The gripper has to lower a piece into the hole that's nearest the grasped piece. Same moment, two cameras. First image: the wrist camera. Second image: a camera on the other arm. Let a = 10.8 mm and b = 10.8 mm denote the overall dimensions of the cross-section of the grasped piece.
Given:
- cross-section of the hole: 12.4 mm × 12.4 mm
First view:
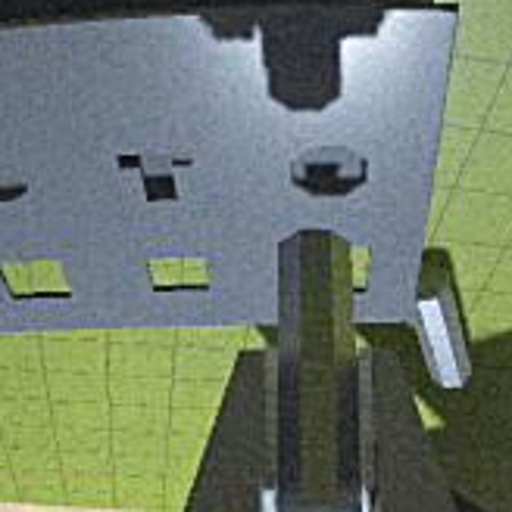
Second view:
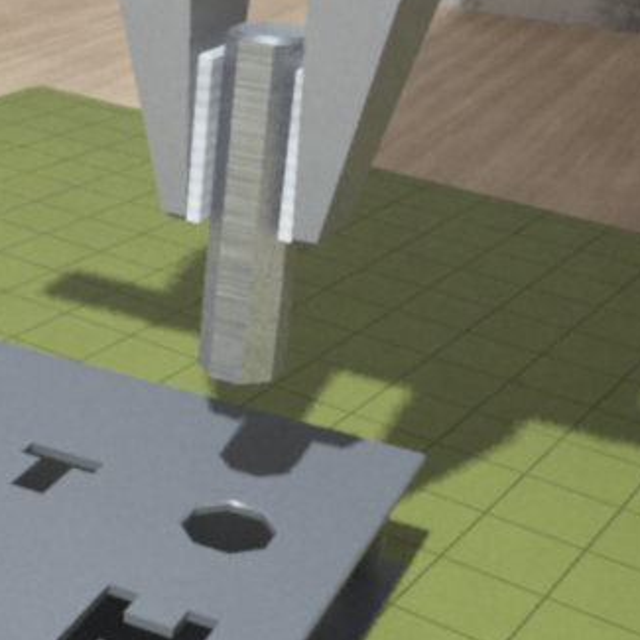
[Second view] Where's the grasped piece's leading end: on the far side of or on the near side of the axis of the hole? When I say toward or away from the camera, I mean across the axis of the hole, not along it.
Far side

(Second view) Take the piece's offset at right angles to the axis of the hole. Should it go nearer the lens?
Yes

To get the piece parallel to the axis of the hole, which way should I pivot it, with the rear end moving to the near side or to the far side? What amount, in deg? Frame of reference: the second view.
Near side, 1.4°

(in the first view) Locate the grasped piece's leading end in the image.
[314, 248]

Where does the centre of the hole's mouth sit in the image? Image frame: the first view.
[329, 172]

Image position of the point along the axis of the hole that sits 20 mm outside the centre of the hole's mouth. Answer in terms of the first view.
[333, 267]

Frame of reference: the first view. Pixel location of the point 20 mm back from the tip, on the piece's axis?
[316, 360]

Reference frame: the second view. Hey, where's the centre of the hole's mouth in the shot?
[229, 526]

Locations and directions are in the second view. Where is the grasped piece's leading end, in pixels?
[240, 371]

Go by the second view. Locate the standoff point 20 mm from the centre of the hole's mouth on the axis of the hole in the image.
[243, 397]

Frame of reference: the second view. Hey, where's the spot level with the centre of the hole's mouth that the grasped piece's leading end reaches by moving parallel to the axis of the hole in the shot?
[226, 500]

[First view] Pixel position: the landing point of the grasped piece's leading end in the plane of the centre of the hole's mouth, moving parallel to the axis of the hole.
[311, 148]

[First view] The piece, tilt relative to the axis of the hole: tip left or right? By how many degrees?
Right, 0.6°
